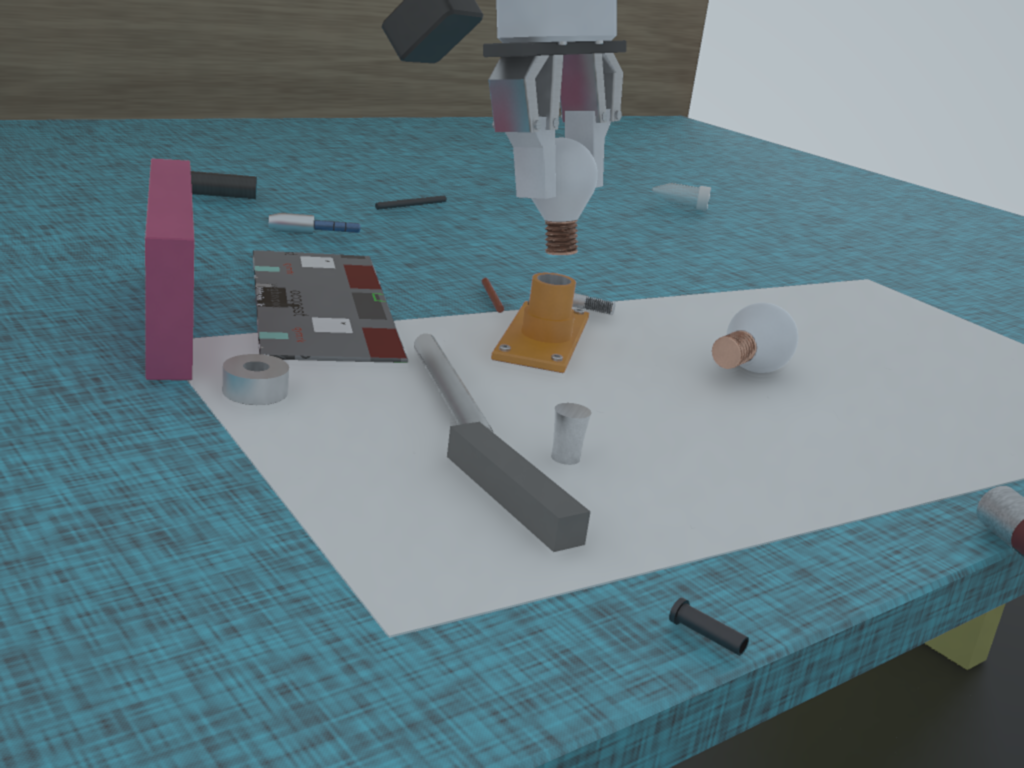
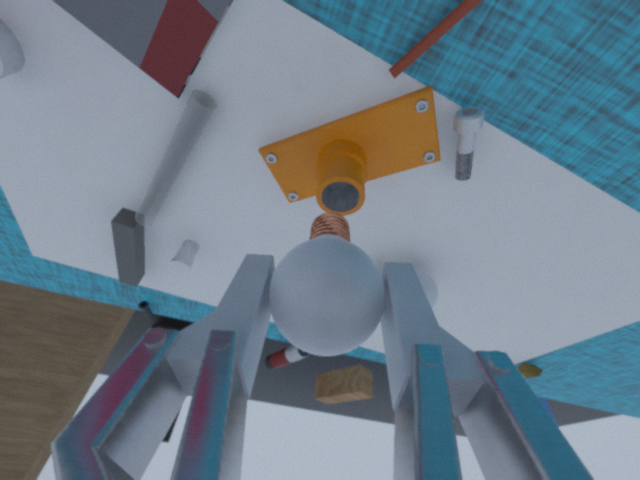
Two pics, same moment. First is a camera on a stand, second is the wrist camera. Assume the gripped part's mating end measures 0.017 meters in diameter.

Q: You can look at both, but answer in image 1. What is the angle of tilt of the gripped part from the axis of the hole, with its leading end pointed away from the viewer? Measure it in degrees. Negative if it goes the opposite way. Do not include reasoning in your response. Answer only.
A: -5.6
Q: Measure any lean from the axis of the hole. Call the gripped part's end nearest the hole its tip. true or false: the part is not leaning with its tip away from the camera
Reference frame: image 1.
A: true
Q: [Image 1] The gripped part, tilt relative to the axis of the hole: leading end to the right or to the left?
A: Right
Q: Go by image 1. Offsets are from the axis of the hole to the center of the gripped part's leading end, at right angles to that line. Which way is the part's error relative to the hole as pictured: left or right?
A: Right
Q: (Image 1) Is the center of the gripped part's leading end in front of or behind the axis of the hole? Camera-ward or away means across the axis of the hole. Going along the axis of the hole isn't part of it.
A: In front
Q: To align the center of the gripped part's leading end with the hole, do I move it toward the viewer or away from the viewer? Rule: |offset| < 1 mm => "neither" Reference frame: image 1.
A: Away
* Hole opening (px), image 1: (554, 279)
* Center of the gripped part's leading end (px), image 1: (561, 252)
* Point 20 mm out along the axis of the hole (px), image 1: (559, 242)
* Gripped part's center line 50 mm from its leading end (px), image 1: (560, 152)
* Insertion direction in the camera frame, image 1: [-0.12, 0.92, 0.38]
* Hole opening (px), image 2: (340, 197)
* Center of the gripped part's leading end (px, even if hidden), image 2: (330, 228)
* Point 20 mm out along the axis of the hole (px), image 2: (339, 227)
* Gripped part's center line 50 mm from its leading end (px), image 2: (325, 323)
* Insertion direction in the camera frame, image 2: [0.07, -0.72, 0.69]
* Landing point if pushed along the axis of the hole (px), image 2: (332, 204)
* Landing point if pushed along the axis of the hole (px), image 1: (557, 283)
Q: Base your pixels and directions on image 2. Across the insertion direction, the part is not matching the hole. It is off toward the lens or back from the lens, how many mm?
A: Back from the lens, 4.1 mm.
